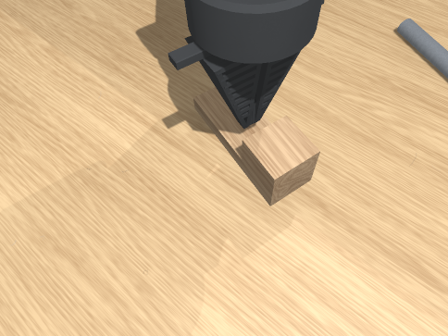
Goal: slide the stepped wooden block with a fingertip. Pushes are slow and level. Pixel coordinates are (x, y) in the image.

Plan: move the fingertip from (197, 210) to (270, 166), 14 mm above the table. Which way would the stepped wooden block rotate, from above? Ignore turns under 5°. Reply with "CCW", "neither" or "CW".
CCW
